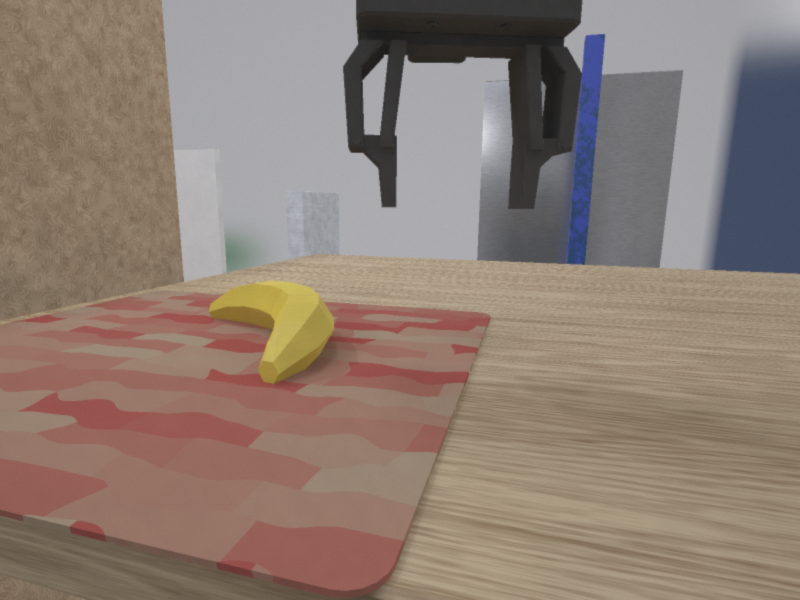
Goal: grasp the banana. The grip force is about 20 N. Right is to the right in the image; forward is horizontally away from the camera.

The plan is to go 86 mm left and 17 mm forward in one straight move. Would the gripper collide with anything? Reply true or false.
false
